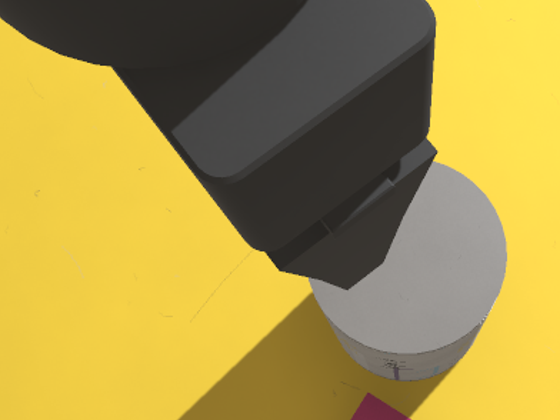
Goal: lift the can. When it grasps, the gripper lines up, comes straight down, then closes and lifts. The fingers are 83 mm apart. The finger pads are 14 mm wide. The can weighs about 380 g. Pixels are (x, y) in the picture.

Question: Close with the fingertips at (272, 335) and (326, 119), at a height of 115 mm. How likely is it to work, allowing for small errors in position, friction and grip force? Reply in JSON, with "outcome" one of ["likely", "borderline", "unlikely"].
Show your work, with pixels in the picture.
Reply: Way in: clear.
Between the pads: nothing. They close 5 mm short of it.
Answer: {"outcome": "unlikely"}
